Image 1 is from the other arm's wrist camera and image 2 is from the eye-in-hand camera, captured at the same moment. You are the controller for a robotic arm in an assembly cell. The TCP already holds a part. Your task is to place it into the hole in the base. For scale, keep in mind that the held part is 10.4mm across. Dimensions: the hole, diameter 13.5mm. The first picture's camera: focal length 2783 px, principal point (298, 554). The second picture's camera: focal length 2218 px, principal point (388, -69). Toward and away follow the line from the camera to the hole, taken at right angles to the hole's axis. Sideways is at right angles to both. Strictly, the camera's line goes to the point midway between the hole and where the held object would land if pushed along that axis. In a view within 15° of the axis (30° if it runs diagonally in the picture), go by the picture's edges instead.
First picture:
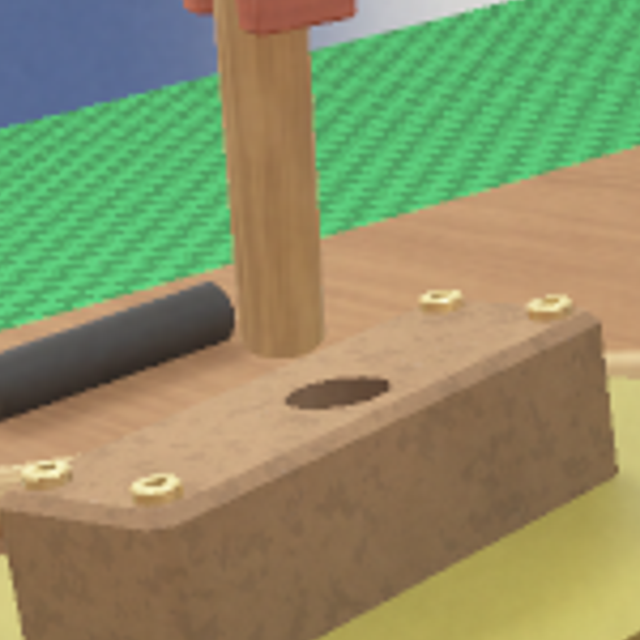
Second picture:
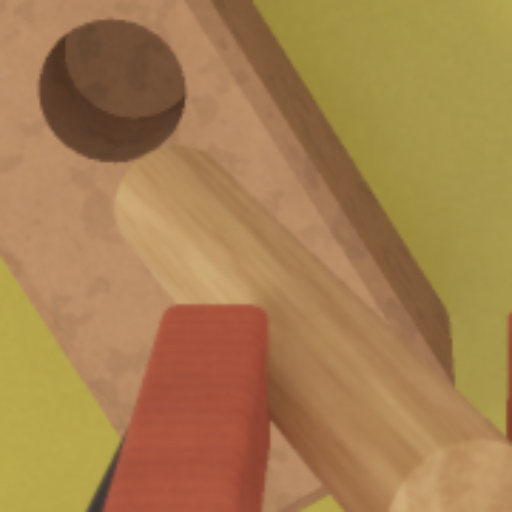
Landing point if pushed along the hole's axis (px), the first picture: (295, 417)
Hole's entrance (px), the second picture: (112, 91)
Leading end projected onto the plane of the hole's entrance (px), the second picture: (184, 170)
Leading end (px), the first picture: (282, 334)
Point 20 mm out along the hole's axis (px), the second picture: (82, 148)
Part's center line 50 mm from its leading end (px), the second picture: (367, 414)
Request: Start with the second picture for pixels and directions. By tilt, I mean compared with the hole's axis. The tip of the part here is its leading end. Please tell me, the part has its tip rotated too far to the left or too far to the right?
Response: Too far to the left.
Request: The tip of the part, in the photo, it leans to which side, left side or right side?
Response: left
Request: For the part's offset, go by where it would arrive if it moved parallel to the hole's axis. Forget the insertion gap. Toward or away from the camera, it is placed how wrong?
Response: Too far away from the camera
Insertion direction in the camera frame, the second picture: [0.00, -0.16, 0.99]
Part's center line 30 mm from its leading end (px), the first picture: (267, 115)
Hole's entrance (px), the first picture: (337, 392)
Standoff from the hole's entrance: 10 mm
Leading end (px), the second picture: (173, 203)
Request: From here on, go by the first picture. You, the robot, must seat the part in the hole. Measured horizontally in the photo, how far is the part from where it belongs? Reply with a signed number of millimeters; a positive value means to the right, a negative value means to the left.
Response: -6 mm
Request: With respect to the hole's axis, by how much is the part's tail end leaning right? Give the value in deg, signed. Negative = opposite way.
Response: 4.4
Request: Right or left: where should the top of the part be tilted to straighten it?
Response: left
